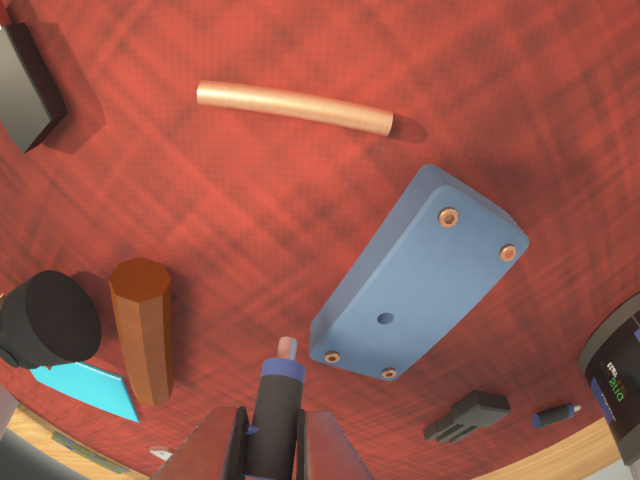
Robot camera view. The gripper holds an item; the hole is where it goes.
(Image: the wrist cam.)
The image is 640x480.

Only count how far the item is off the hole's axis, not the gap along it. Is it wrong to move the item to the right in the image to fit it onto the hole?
No

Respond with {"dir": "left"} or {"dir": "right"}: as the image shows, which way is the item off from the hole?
{"dir": "left"}

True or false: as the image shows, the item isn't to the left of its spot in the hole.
False

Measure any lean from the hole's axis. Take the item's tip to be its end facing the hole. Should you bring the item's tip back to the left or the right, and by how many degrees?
The left, 5°

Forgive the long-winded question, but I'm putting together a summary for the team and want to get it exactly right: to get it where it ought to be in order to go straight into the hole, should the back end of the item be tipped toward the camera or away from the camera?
Toward

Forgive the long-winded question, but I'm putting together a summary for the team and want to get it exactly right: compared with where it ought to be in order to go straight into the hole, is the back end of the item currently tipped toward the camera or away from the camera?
Away

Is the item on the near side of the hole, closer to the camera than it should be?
Yes

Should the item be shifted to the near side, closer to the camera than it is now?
No
